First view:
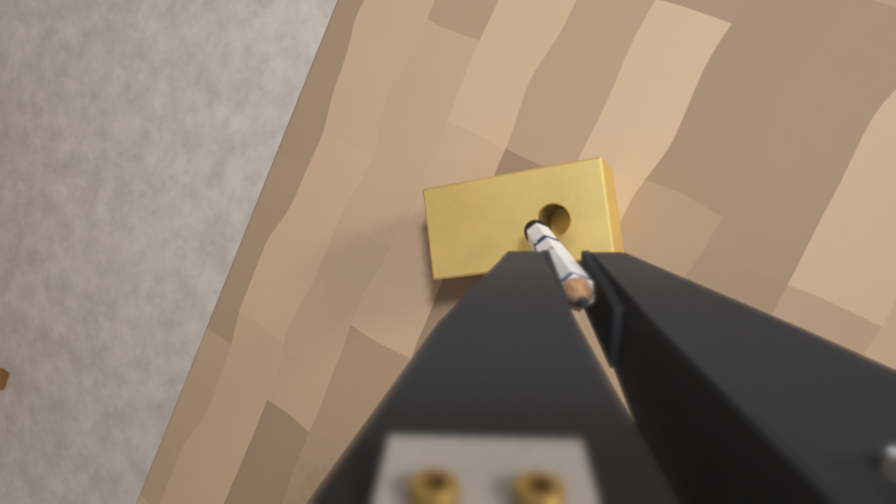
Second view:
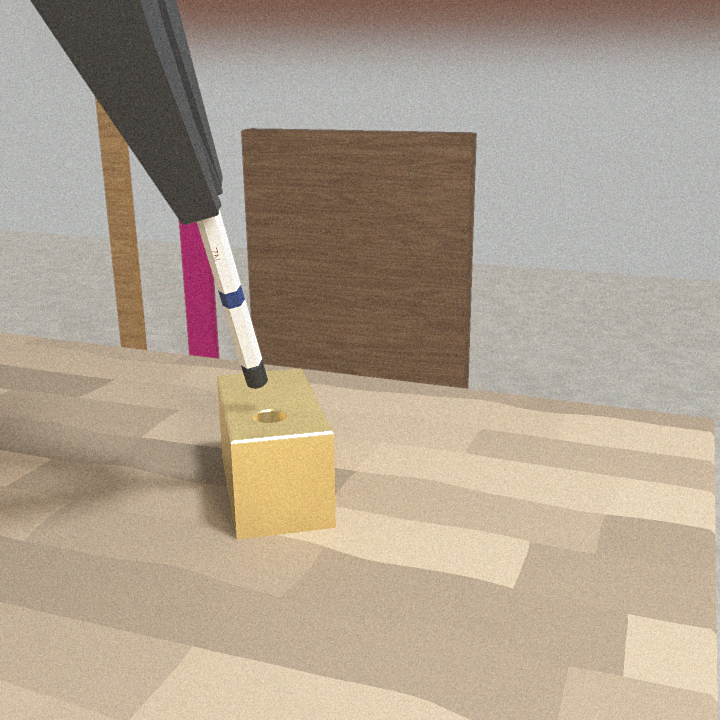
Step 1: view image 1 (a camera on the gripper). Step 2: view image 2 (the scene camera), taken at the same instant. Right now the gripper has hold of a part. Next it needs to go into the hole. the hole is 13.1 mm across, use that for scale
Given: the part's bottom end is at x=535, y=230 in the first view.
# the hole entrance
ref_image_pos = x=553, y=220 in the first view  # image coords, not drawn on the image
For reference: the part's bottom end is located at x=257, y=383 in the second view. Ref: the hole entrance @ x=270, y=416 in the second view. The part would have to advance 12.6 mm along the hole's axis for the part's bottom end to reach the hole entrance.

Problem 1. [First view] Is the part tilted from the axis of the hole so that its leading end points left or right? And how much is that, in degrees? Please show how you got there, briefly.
Leading end at x=535, y=230
50 mm back along its center line: x=549, y=253
If it were straight, that would be at x=498, y=224
The difference has a component of 48.6 px right
At about 3.18 px/mm, that's 48.6 / 3.18 = 15.3 mm
Its tail end leans asin(15.3 / 50) = 18° that way, so its leading end points left
Answer: Left, 18°
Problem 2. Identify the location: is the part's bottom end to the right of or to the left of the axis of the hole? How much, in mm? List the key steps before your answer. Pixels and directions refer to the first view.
Leading end at x=535, y=230, hole at x=553, y=220
Gap along the axis ≈ 12.6 mm
Pushed straight in, it lands at x=542, y=231
Its miss has a component of 11.4 px left
Scale that way ≈ 2.47 px/mm
Offset = 11.4 / 2.47 = 4.6 mm
Answer: Left, 4.6 mm
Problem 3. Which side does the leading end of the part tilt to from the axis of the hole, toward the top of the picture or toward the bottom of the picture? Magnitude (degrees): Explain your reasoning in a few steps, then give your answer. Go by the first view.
Leading end at x=535, y=230
50 mm back along its center line: x=549, y=253
If it were straight, that would be at x=498, y=224
The difference has a component of 28.4 px toward the bottom of the picture
At about 3.25 px/mm, that's 28.4 / 3.25 = 8.7 mm
Its tail end leans asin(8.7 / 50) = 10° that way, so its leading end points toward the top of the picture
Answer: Up, 10°
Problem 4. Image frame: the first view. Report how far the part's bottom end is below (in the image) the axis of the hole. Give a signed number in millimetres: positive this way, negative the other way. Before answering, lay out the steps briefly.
Leading end at x=535, y=230, hole at x=553, y=220
Gap along the axis ≈ 12.6 mm
Pushed straight in, it lands at x=542, y=231
Its miss has a component of 11.2 px toward the bottom of the picture
Scale that way ≈ 2.49 px/mm
Offset = 11.2 / 2.49 = 4.5 mm
Answer: +4.5
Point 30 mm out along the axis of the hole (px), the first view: x=537, y=215
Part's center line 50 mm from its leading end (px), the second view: x=227, y=280
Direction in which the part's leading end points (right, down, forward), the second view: [0.16, 0.78, 0.61]
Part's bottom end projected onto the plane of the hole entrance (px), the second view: x=259, y=412
